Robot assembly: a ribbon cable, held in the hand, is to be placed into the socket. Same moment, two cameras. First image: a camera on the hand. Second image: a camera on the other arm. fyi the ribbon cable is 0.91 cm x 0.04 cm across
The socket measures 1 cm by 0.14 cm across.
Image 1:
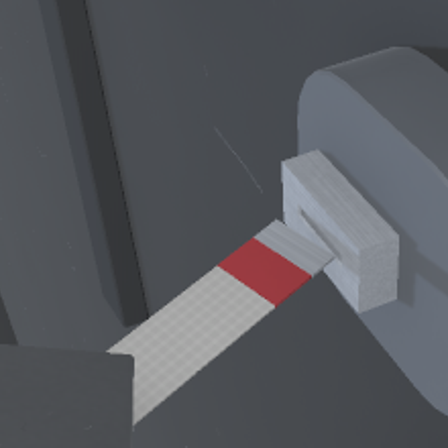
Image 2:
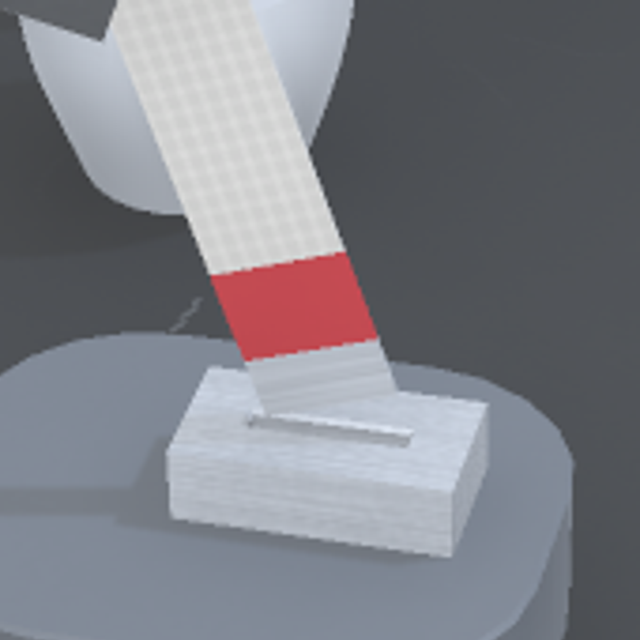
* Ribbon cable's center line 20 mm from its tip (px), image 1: (181, 337)
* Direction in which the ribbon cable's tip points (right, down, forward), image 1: [0.73, -0.48, 0.48]
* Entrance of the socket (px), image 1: (318, 234)
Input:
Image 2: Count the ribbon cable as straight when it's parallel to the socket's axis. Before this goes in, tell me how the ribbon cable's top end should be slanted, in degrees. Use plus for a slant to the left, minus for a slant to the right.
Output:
-18°
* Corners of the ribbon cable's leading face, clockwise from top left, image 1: (276, 219), (334, 255), (335, 258), (276, 221)
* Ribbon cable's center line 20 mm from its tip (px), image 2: (218, 113)
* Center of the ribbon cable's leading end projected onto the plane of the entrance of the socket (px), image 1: (317, 234)
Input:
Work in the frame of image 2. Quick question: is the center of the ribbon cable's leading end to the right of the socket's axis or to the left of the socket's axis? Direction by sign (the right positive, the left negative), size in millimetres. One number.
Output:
0
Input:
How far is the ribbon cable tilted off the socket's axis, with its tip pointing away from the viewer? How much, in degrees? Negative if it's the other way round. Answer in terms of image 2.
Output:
-9
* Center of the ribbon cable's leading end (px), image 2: (332, 405)
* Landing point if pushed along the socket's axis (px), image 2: (332, 427)
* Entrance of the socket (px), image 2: (328, 427)
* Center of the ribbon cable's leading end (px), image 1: (305, 238)
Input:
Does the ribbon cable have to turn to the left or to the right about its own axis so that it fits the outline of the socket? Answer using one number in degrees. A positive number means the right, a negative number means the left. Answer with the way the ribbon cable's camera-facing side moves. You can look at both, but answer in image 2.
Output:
3
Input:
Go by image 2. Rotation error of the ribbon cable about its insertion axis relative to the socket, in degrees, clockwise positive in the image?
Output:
+3
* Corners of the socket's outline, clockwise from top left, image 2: (253, 410), (409, 431), (403, 444), (247, 423)
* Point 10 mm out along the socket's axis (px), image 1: (241, 261)
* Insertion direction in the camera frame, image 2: [0.03, 0.71, 0.70]
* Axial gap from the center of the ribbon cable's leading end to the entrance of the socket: 2 mm
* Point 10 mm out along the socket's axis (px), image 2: (324, 290)
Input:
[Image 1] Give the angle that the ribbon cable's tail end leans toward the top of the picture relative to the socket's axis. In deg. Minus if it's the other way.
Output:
-16
